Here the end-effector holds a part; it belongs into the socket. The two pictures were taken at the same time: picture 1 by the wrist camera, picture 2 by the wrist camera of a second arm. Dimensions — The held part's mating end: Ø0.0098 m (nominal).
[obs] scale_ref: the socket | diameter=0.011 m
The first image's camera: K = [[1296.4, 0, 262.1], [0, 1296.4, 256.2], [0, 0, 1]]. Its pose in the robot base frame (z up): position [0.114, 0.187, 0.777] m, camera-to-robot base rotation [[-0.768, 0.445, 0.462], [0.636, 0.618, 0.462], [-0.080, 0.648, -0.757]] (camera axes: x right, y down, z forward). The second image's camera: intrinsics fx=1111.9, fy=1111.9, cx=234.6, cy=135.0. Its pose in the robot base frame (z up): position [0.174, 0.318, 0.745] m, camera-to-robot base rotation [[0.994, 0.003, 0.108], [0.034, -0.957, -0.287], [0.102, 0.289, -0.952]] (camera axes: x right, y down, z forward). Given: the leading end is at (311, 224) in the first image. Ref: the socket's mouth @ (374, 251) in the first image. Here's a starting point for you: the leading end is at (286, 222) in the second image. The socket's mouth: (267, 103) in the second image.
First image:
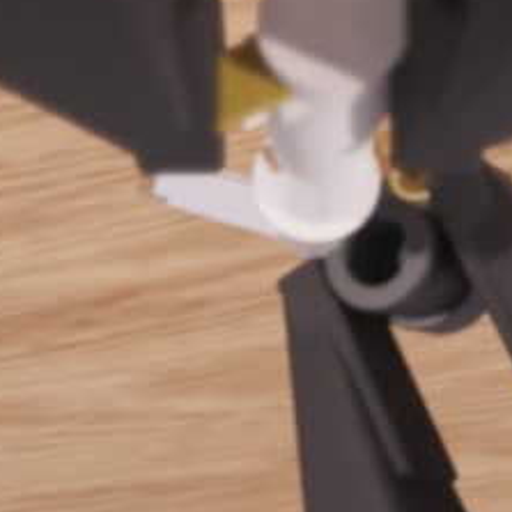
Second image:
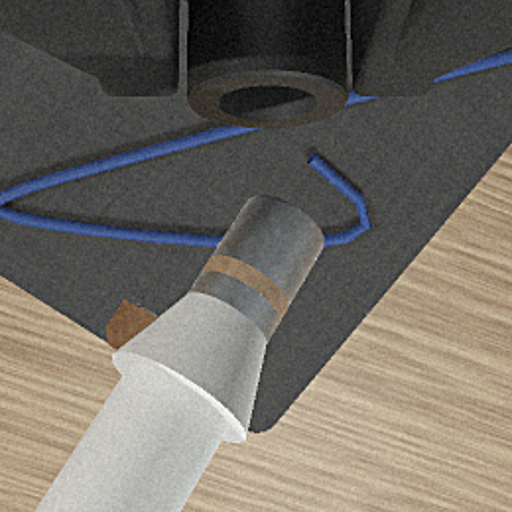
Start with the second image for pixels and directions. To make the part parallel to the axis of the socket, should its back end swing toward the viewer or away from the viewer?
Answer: Away
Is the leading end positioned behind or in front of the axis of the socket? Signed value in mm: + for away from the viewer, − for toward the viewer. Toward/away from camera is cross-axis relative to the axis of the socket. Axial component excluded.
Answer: 4
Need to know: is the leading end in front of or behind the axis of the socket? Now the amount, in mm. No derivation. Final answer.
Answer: Behind, 4 mm
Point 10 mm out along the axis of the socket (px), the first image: (341, 241)
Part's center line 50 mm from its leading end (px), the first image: (323, 106)
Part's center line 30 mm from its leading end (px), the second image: (139, 460)
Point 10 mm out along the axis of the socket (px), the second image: (268, 191)
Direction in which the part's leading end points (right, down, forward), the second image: [0.50, -0.74, 0.45]
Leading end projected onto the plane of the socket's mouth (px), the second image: (284, 114)
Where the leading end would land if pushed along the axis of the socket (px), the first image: (353, 238)
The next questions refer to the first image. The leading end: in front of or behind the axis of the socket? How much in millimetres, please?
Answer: Behind, 4 mm
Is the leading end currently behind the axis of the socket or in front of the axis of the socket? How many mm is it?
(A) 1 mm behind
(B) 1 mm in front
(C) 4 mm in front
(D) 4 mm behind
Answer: D
